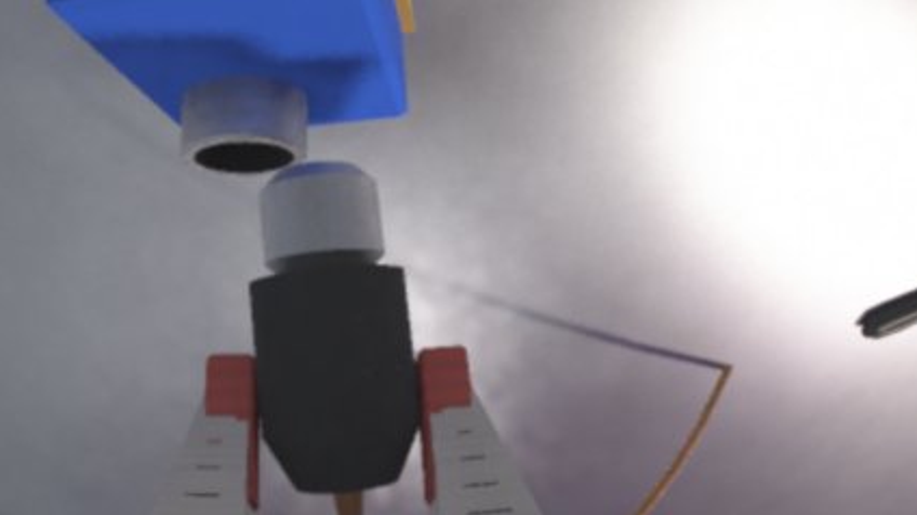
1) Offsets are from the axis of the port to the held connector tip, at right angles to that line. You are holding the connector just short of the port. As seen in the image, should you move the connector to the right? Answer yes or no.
No
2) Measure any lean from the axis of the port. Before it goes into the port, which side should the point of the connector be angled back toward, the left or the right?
It should be angled back toward the right.
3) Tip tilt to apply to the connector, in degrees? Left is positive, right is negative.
-4°
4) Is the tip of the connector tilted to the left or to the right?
The tip is tilted to the left.
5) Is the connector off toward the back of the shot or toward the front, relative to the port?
Toward the front
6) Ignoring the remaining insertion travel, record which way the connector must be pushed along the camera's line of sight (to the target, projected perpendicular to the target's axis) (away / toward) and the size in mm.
Away, 16.4 mm
